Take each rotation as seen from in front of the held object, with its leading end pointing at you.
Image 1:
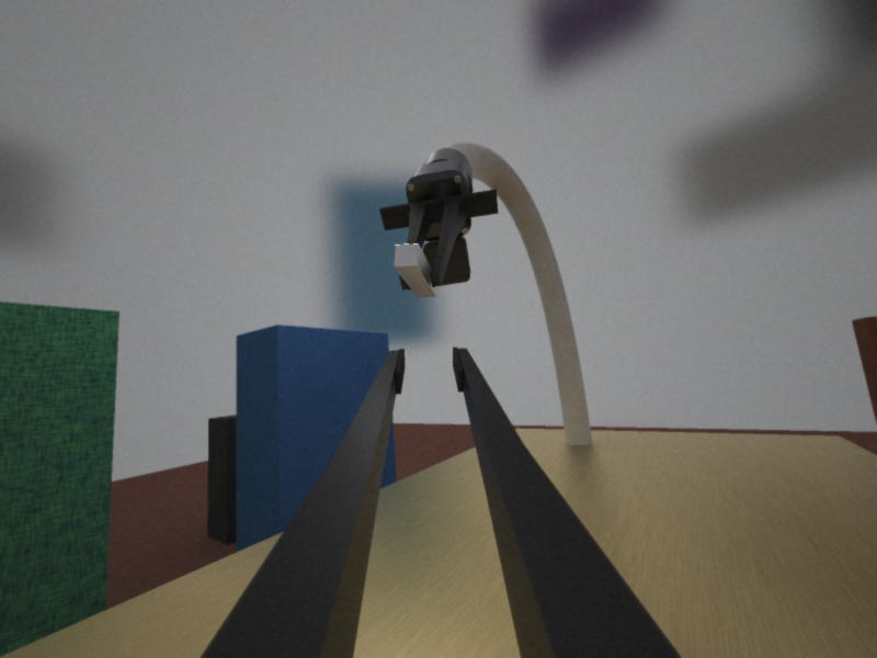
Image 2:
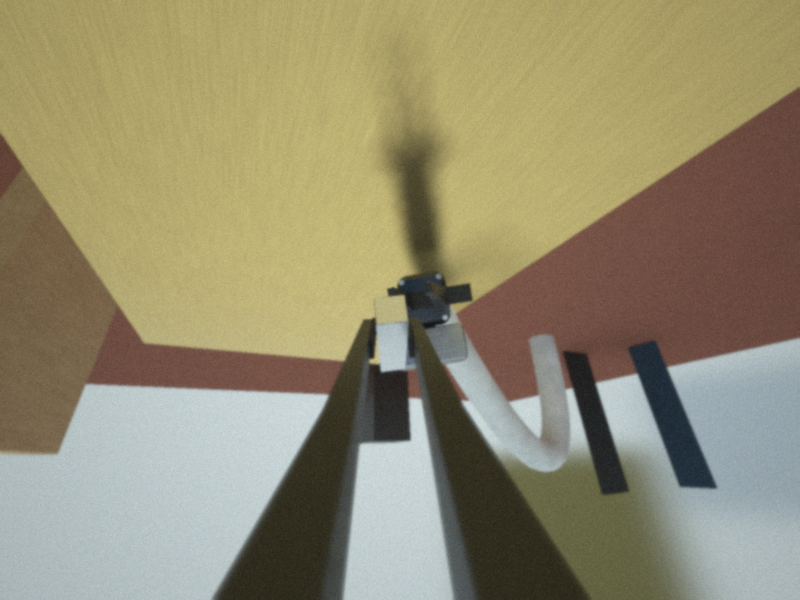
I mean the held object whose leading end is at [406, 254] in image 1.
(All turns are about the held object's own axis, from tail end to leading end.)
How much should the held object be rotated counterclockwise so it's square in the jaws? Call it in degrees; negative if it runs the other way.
5
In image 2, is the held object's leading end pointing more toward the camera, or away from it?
Away
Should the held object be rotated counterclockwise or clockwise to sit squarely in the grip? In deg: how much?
Counterclockwise, 5°
